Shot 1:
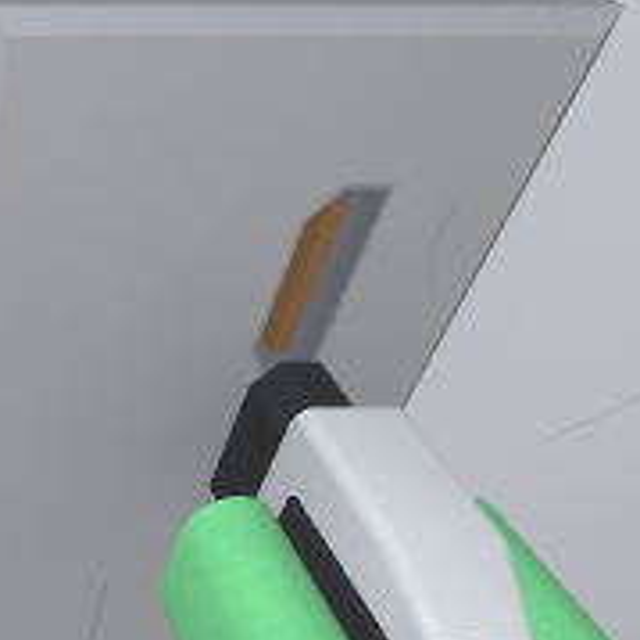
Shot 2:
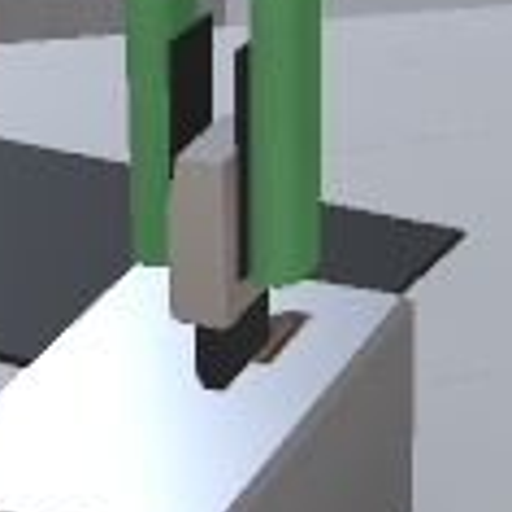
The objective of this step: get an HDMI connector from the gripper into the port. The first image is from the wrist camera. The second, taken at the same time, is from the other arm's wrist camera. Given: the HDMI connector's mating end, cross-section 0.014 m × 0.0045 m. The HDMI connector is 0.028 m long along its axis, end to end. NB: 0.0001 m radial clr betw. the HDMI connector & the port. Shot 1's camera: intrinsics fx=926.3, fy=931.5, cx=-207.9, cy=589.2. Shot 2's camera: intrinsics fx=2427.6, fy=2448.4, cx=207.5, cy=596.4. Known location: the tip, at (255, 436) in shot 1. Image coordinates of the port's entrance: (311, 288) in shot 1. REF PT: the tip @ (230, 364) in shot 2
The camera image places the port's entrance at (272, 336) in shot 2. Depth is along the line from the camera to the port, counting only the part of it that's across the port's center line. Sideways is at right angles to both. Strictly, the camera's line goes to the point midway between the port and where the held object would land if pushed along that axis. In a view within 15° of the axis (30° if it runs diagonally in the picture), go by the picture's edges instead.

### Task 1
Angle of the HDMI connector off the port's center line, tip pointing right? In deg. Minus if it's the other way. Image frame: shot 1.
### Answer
0
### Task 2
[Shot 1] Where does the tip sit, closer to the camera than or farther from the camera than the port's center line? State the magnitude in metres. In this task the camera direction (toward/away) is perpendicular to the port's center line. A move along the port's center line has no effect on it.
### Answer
Farther, 0.0080 m
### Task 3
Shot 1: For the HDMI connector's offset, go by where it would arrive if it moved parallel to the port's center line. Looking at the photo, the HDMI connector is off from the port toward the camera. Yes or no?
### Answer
No
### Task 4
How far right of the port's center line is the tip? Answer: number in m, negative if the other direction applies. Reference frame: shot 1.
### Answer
-0.0085
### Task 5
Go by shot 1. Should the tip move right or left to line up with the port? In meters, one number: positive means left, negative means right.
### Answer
-0.0085
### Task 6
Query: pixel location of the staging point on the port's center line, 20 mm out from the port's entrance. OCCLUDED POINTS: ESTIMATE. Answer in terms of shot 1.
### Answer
(448, 457)
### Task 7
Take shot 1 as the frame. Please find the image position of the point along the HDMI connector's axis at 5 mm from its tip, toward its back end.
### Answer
(277, 475)
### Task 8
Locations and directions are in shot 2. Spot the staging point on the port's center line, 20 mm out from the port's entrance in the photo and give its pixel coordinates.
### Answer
(269, 183)
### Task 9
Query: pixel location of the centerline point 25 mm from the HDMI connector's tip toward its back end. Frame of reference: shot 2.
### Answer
(224, 166)
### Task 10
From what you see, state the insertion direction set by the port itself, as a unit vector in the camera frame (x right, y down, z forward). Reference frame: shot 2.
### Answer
[0.03, 0.84, 0.54]
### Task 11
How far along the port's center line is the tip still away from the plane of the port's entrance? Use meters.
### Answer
0.0018 m
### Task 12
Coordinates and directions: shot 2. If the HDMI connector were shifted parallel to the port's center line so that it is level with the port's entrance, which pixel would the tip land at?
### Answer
(230, 377)
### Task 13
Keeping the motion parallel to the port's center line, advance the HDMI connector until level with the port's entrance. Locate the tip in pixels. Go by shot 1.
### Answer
(247, 423)
